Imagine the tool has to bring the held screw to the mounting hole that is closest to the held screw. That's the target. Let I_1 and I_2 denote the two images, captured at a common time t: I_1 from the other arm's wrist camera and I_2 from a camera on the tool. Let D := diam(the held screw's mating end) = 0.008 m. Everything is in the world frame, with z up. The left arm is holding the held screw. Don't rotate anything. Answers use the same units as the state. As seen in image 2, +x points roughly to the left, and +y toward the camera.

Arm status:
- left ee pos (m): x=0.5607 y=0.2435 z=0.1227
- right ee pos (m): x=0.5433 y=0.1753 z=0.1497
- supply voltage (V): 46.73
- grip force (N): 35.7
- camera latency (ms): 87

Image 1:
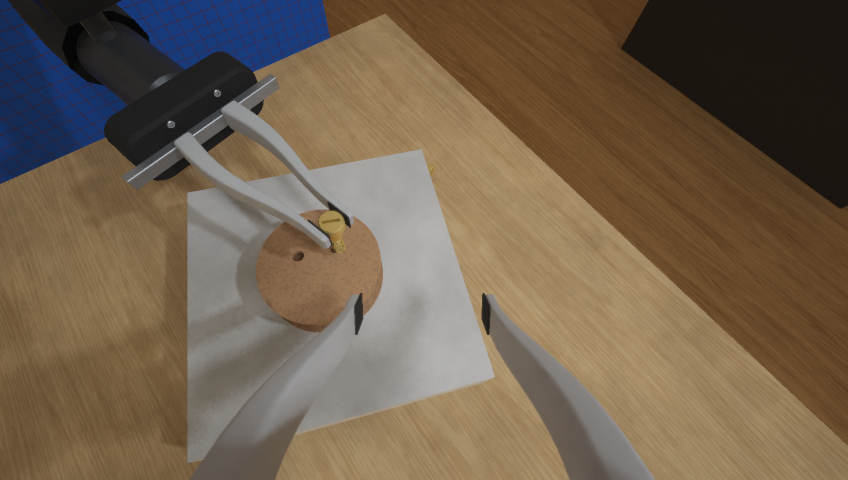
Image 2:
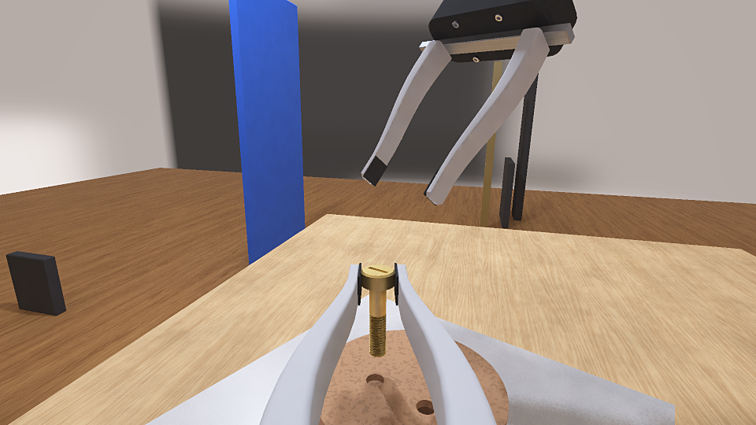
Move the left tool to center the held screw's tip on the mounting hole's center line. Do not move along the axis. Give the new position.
x=0.5623 y=0.2499 z=0.1227
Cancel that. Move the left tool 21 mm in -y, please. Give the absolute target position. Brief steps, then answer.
Now at x=0.5607 y=0.2435 z=0.1227
Move by x=0.0000 y=-0.0210 z=0.0000
x: 0.5607 + 0.0000 = 0.5607
y: 0.2435 - 0.0210 = 0.2225
z: 0.1227 + 0.0000 = 0.1227
Answer: x=0.5607 y=0.2225 z=0.1227
